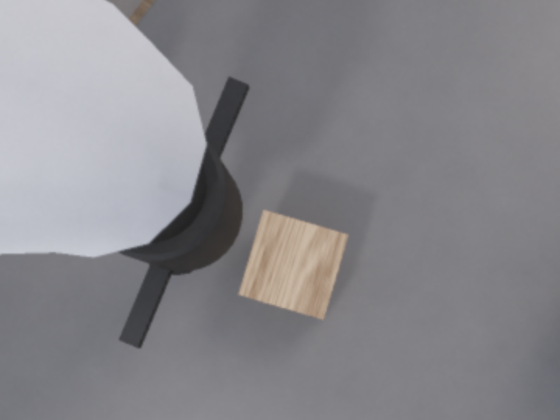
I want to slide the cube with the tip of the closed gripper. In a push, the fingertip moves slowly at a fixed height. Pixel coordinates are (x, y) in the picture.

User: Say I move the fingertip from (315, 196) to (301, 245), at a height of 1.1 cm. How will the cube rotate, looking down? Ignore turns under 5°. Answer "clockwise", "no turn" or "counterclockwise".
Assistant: no turn
